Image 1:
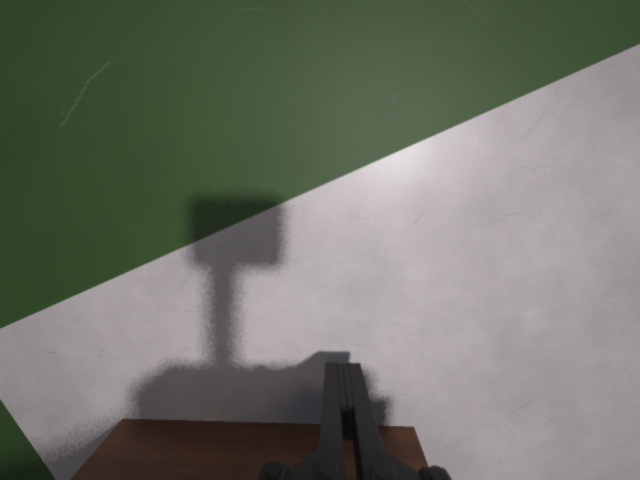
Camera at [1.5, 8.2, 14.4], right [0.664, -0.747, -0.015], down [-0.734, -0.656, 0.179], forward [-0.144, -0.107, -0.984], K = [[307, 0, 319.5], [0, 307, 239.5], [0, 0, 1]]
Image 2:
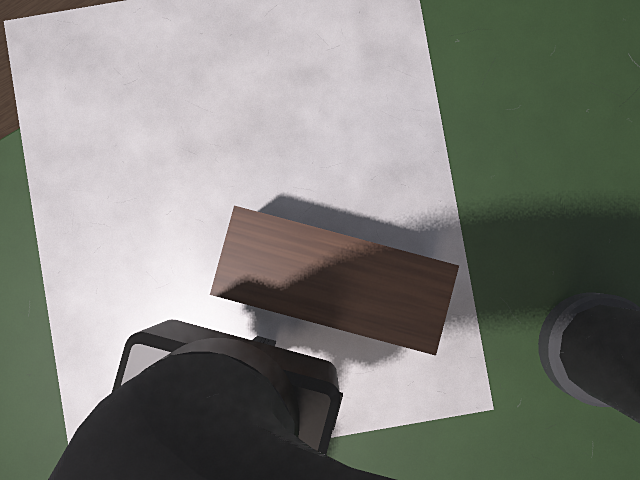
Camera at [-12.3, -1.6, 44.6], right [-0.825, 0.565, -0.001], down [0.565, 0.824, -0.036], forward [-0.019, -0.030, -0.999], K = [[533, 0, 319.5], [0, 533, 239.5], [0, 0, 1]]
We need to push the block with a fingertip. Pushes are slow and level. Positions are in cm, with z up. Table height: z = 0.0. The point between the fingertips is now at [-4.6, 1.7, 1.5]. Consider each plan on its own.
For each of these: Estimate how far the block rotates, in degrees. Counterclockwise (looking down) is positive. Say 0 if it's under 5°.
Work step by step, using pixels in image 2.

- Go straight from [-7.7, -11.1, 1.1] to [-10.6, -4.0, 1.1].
Center of mass: [333, 277]
Path: [208, 195] to [286, 246]
The line of the push goes through the center of mass.
That leaves almost no lever to turn it.
Answer: 0

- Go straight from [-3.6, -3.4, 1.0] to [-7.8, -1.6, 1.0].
Center of mass: [333, 277]
Path: [220, 301] to [274, 290]
Looking along the push, its line passes 0.1 cm right of the center of mass.
The fingertip meets that side 63° from head-on, so it slides along it, and the force ends up left of the center of mass.
That turns it clockwise.
Answer: -11

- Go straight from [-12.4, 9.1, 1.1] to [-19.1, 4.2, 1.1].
Center of mass: [333, 277]
Path: [396, 368] to [428, 270]
Looking along the push, its line passes 7.3 cm right of the center of mass.
Pushing on the right turns it counterclockwise.
Answer: 37
